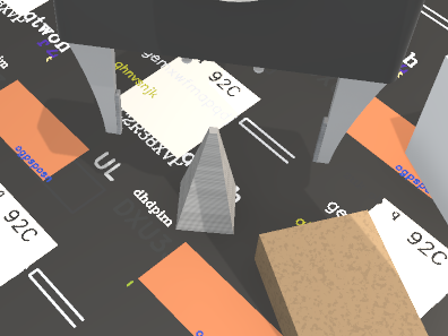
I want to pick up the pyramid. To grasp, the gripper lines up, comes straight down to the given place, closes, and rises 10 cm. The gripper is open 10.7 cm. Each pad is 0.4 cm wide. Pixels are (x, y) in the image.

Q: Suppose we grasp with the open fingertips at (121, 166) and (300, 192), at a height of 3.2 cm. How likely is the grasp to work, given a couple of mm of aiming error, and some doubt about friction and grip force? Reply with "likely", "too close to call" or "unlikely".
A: likely
